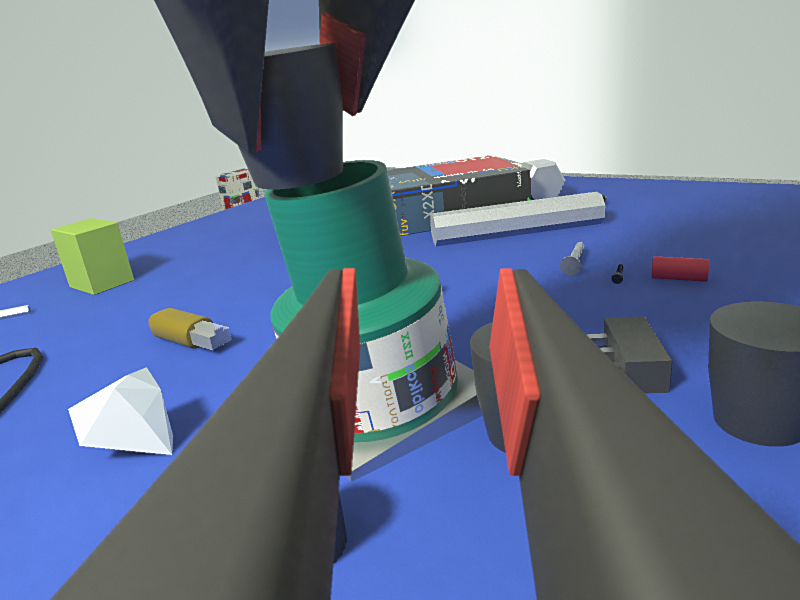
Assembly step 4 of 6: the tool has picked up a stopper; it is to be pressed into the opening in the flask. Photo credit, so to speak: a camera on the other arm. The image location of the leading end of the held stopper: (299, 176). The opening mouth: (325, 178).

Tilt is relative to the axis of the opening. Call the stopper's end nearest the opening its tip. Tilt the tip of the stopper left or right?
Right
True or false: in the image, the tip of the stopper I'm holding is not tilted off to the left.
False
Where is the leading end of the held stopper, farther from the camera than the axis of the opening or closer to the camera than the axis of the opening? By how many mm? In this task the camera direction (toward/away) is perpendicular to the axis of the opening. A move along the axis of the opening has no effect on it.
5 mm closer
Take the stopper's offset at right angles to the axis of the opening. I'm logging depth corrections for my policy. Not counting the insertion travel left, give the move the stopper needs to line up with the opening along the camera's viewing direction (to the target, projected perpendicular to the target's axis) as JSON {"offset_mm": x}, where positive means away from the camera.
{"offset_mm": 5}
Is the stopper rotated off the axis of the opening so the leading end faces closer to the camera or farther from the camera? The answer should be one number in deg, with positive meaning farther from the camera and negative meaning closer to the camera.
0
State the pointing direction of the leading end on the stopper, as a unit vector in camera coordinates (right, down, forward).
[0.13, 0.89, 0.43]
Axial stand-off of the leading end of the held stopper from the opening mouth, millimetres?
4 mm
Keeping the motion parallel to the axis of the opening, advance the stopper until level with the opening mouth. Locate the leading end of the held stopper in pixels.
(302, 188)
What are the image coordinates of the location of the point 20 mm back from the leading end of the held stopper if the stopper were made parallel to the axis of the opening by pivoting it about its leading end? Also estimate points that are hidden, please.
(280, 108)
